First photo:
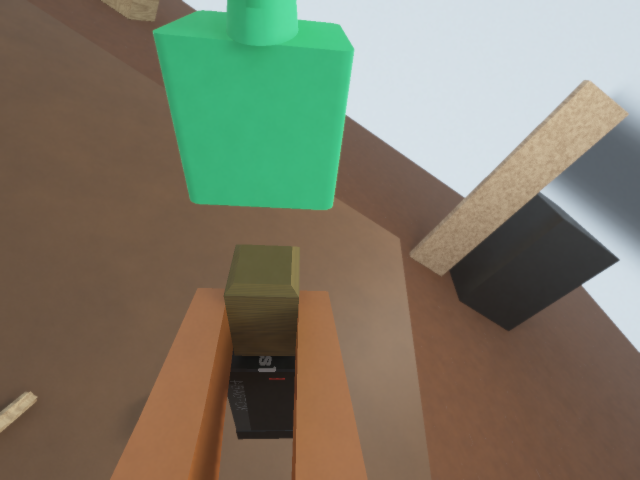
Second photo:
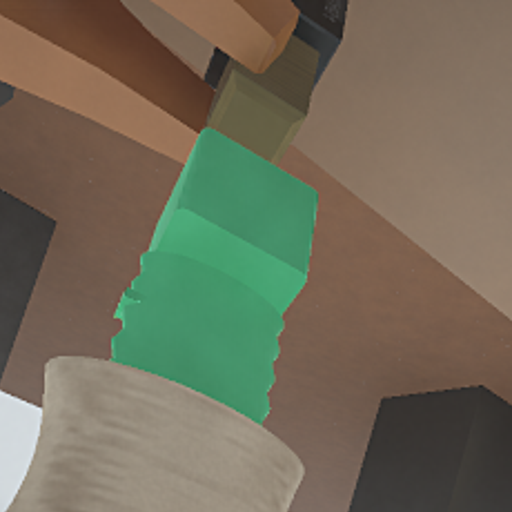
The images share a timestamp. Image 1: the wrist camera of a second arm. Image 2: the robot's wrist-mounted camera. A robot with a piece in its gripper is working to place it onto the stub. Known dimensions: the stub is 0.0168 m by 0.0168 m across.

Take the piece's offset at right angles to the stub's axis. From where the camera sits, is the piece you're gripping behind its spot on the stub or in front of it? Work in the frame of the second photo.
Behind
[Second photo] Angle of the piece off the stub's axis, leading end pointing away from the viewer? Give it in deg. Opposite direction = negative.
0
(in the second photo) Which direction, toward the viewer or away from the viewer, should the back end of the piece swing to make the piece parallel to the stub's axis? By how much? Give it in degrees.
0°
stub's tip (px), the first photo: [264, 263]
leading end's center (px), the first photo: [268, 172]
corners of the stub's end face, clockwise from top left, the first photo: [241, 244], [292, 246], [290, 284], [233, 283]
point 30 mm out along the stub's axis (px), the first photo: [260, 145]
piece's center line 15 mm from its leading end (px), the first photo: [266, 89]
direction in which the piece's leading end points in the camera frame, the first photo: [-0.09, 0.75, 0.66]
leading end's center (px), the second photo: [234, 212]
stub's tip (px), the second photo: [249, 135]
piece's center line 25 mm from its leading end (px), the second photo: [212, 300]
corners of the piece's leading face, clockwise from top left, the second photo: [204, 122], [322, 192], [259, 285], [154, 229]
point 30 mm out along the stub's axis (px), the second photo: [225, 223]
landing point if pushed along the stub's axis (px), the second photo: [253, 143]
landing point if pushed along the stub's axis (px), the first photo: [270, 259]
